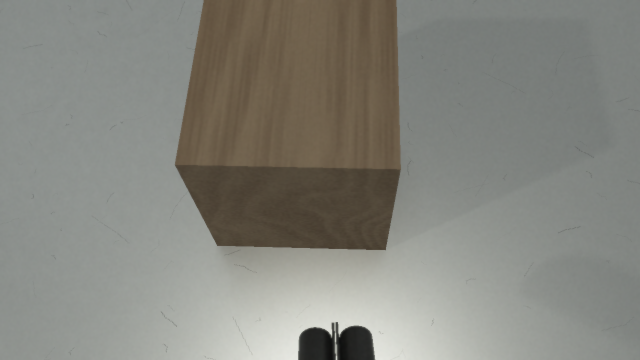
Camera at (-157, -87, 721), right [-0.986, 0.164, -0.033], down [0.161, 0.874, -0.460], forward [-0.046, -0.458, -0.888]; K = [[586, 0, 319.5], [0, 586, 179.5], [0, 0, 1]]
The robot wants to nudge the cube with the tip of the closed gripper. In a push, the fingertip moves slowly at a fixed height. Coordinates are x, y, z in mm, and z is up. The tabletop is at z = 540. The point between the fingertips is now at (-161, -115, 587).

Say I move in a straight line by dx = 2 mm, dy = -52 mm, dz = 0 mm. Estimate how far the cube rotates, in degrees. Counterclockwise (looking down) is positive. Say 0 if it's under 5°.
0

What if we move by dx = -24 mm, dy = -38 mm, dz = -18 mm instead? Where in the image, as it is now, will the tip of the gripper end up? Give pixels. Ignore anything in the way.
(395, 206)

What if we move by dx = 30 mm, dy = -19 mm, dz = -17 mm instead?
(210, 304)
